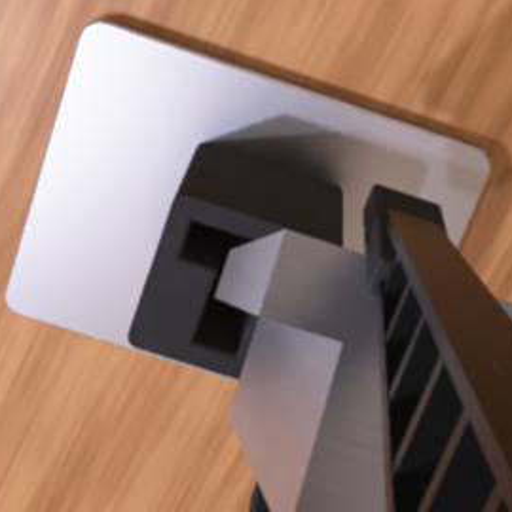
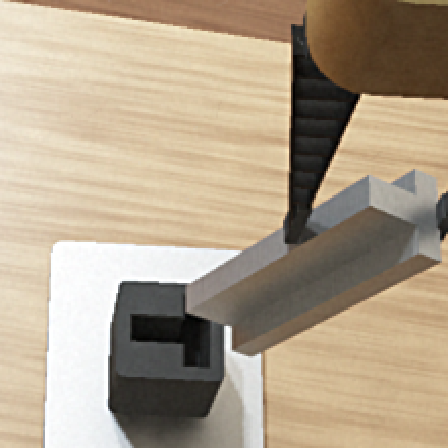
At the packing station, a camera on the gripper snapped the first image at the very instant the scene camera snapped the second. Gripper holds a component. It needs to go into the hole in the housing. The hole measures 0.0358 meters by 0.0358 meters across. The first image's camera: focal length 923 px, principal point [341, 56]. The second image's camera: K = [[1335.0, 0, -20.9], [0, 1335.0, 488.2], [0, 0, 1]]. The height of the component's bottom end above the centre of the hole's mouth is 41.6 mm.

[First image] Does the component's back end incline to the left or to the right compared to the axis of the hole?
right

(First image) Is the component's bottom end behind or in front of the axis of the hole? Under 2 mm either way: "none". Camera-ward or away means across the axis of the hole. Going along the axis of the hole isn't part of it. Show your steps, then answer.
The first image: leading end at [277, 346], hole at [234, 297]
The second image: leading end at [219, 309], hole at [170, 329]
Let g be the gap along the axis, d the offset away from the first image's camera, and s the offset to the right in the first image
s ≈ 13.1 mm
In the first image it looks 9.0 mm out along the axis: 0.5 g + 0.87 d - 0.04 s = 9.0
In the second image it looks 13.8 mm out along the axis: 0.47 g - 0.37 d - 0.8 s = 13.8
Solving: g = 41.5 mm, d = -12.9 mm
So: in front

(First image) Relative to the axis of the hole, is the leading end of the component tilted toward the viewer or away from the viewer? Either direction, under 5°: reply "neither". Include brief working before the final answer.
Leading end at [277, 346]
50 mm back along its center line: [310, 367]
If it were straight, that would be at [259, 500]
The difference has a component of 115.9 px toward the viewer
At about 4.77 px/mm, that's 115.9 / 4.77 = 24.3 mm
Its back end leans asin(24.3 / 50) = 29° that way, so its leading end points away from the viewer
So: away
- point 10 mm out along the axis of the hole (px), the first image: [229, 315]
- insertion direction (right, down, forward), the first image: [0.00, -0.25, 0.97]
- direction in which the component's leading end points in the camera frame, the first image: [-0.18, 0.23, 0.96]
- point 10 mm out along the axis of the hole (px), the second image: [174, 319]
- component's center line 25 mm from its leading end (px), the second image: [258, 287]
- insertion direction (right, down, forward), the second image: [-0.01, 0.34, 0.94]
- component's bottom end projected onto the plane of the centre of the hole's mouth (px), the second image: [203, 352]
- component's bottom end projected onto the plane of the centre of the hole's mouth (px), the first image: [287, 263]
